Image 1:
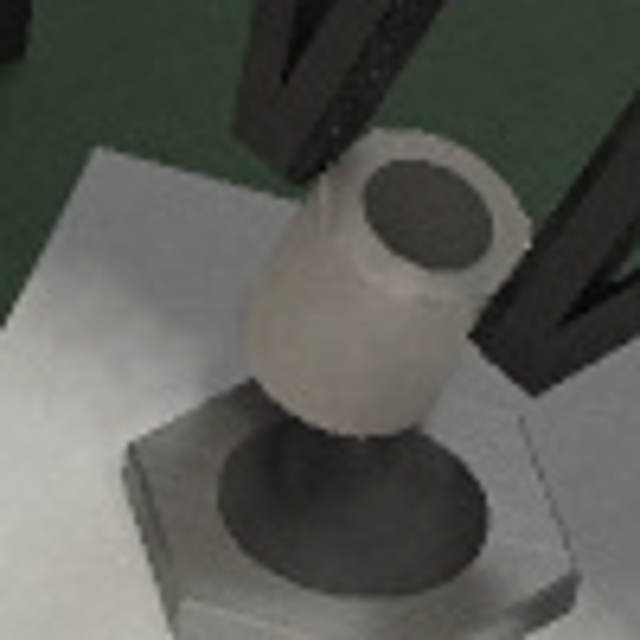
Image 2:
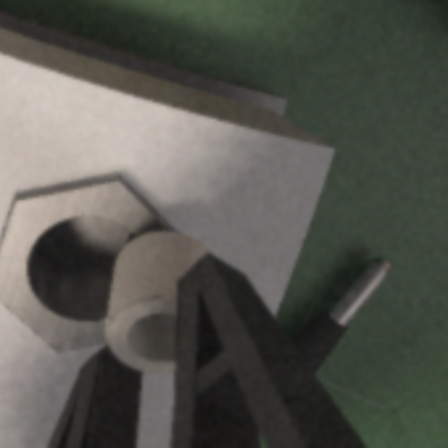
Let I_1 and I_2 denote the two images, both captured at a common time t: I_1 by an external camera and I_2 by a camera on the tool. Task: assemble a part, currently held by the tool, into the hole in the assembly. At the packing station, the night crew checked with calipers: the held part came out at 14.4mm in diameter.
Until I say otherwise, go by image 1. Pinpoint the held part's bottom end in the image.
(339, 347)

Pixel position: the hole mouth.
(352, 505)

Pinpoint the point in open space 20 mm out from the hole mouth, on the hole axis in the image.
(397, 279)

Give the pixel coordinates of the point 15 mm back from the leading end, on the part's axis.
(428, 215)

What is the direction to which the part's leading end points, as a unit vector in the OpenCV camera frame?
[-0.21, 0.54, 0.82]

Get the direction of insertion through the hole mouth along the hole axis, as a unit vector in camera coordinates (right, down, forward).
[0.01, 0.71, 0.71]

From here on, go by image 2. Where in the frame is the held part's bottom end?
(166, 271)

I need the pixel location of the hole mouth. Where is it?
(87, 270)

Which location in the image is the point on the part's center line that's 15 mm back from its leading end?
(162, 338)

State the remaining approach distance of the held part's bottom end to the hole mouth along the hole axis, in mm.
4.1 mm

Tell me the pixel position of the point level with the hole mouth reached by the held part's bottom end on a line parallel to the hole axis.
(162, 260)

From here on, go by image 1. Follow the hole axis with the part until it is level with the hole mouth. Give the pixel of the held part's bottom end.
(330, 392)

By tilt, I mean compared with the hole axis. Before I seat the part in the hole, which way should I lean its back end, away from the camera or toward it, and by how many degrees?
Away from the camera, by 8 degrees.

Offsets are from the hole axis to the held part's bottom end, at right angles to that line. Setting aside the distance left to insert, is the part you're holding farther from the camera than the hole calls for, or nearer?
Farther

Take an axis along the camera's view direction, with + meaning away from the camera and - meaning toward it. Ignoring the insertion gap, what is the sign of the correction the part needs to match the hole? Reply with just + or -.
-
